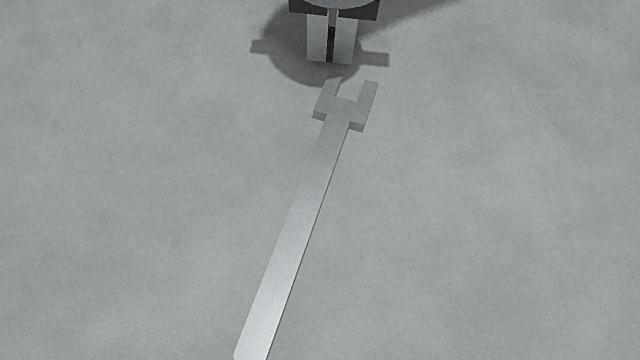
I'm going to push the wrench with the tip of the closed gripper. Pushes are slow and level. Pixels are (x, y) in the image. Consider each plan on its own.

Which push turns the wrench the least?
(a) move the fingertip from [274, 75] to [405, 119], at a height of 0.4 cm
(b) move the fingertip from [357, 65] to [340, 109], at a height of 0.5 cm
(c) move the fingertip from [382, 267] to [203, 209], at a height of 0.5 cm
(b)

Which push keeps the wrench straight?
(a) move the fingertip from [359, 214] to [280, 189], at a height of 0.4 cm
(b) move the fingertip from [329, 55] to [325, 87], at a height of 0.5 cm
(b)

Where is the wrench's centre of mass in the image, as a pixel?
[314, 186]
